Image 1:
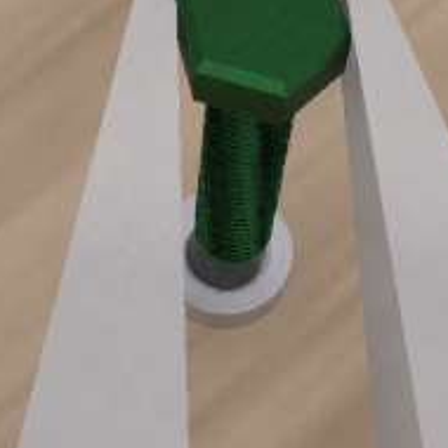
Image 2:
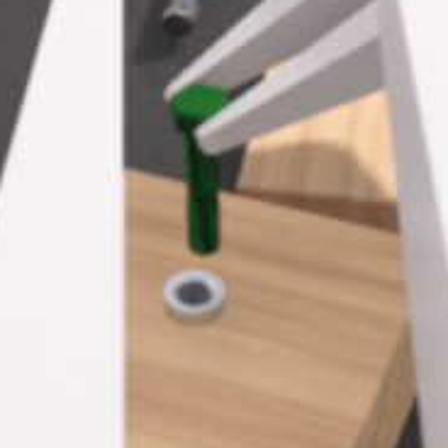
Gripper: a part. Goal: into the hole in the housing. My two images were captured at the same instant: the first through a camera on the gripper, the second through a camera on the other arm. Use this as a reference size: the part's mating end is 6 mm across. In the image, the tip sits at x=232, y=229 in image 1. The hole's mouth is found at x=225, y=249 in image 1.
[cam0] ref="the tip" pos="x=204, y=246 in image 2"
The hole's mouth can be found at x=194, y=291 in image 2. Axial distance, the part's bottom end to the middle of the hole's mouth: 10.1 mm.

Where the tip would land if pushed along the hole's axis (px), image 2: x=205, y=287
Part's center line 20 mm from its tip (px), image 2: x=201, y=160
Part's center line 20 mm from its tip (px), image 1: x=249, y=114
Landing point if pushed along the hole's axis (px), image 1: x=225, y=276
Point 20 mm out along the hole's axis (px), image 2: x=191, y=208
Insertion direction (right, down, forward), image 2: [0.03, 0.81, 0.59]
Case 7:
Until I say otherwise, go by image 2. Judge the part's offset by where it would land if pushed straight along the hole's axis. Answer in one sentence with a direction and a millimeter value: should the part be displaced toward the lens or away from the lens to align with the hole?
It should be displaced 1.0 mm toward the lens.
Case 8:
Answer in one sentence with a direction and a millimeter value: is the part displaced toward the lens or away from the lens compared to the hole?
It is displaced 1.0 mm away from the lens.
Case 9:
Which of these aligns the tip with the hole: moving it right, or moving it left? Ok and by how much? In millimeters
2.1 mm left
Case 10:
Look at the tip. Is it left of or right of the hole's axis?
Right
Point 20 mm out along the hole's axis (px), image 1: x=239, y=147
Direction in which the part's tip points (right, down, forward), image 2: [0.03, 0.81, 0.59]
